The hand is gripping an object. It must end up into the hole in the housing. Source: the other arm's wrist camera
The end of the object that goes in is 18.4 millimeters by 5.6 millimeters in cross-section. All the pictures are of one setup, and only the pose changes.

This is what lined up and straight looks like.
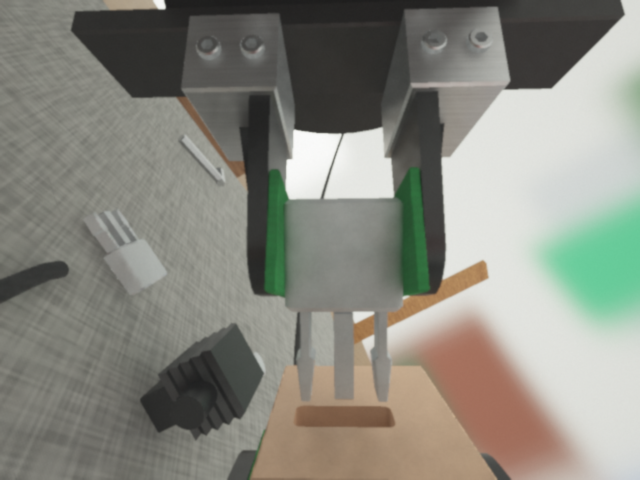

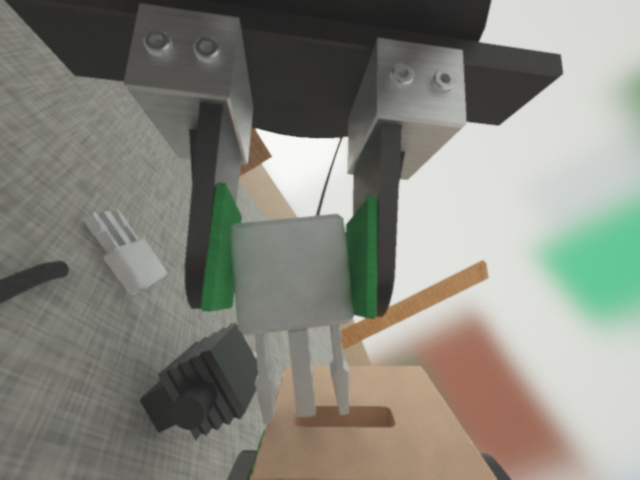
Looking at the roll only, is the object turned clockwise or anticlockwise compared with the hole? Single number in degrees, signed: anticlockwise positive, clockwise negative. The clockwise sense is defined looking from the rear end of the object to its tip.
3
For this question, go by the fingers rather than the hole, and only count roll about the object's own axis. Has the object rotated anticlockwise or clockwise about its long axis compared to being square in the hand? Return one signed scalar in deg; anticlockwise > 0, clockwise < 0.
-5
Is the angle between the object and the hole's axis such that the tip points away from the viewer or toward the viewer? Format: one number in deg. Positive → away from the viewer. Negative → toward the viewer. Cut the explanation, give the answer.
-2
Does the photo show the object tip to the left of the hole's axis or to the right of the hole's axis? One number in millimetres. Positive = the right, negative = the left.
-7.4
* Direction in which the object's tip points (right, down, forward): [0.10, 0.99, 0.00]
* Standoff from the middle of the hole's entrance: 1.0 mm

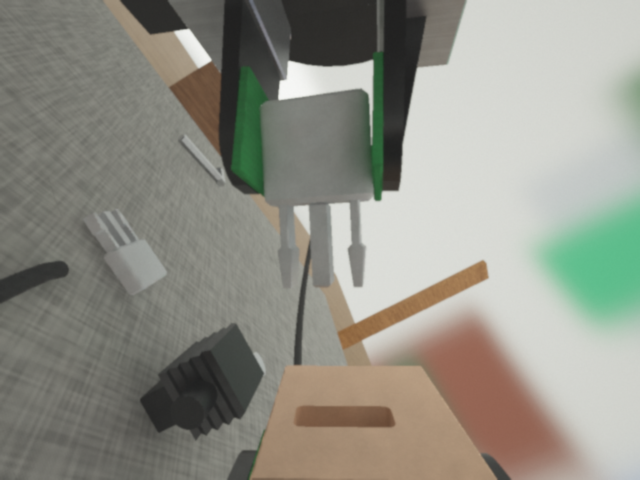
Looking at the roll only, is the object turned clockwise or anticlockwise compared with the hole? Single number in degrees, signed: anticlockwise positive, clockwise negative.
-10
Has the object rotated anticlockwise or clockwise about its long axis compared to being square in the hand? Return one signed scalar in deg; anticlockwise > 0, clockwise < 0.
0
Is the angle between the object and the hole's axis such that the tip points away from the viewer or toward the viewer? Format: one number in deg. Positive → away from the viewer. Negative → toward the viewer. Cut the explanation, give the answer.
0
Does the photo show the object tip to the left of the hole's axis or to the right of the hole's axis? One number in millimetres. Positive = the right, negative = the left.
-3.9
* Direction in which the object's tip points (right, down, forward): [0.05, 1.00, 0.03]
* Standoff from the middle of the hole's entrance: 25.5 mm

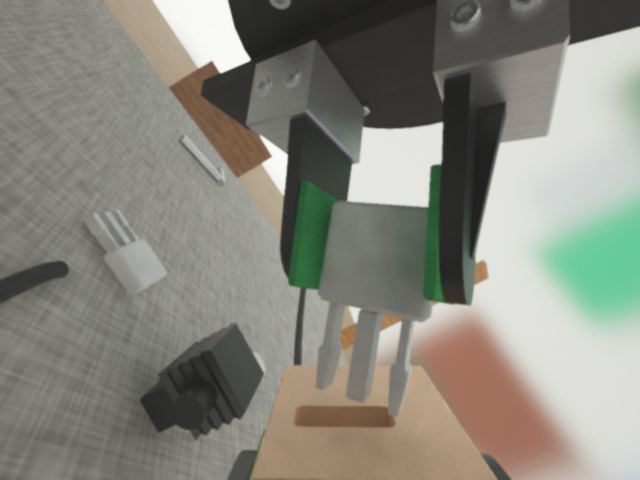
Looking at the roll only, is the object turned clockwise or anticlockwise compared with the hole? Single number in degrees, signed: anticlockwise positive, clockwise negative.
-23
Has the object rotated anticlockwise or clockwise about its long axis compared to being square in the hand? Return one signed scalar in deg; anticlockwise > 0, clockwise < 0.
8
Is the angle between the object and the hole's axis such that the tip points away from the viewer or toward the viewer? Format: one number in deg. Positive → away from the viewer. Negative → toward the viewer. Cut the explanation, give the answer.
-7
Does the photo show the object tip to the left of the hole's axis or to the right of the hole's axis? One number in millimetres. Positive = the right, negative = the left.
2.9
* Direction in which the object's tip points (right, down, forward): [-0.17, 0.98, -0.08]
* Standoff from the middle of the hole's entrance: 4.1 mm
